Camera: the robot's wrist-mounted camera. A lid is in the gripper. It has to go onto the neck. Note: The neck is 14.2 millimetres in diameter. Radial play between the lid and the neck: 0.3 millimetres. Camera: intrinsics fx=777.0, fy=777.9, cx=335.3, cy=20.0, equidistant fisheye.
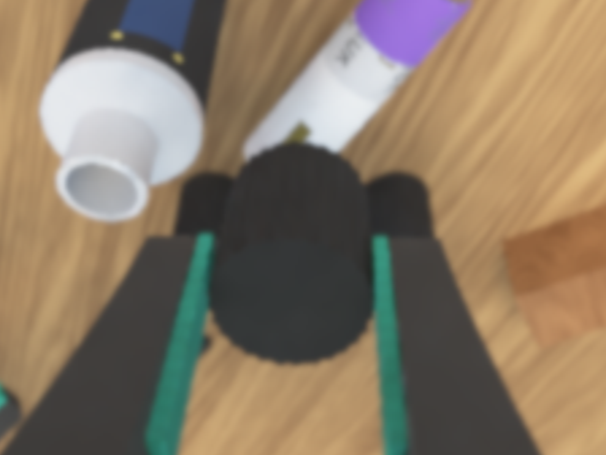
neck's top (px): (101, 190)
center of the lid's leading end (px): (298, 201)
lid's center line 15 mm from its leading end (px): (293, 263)
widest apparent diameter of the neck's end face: 92 px
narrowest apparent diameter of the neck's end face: 61 px
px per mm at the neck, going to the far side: 4.4
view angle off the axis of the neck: 48°
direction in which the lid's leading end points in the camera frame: [0.00, -0.31, 0.95]
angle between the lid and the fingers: 0°
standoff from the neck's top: 5 mm
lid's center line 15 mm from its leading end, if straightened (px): (296, 286)
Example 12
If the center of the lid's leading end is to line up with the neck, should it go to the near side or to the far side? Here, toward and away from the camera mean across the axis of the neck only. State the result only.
far side
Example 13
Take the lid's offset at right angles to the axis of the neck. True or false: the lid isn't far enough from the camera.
True
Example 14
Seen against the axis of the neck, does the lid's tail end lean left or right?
left
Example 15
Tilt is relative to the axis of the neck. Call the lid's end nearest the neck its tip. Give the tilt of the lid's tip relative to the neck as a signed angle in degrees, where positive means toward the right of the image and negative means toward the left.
+4°
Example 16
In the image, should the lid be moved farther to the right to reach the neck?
No
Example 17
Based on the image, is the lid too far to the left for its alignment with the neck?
No
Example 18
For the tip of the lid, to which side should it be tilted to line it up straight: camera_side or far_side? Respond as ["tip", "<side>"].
["tip", "camera_side"]
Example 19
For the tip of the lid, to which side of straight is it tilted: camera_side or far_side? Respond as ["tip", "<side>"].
["tip", "far_side"]
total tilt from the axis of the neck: 15°
